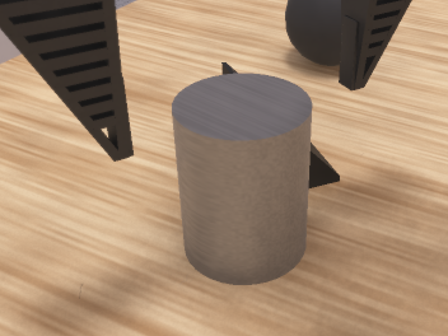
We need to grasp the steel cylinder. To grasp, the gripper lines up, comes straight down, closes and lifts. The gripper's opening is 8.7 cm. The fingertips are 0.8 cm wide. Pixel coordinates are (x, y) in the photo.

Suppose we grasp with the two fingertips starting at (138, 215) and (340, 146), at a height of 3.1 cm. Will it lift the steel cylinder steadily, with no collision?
Yes.
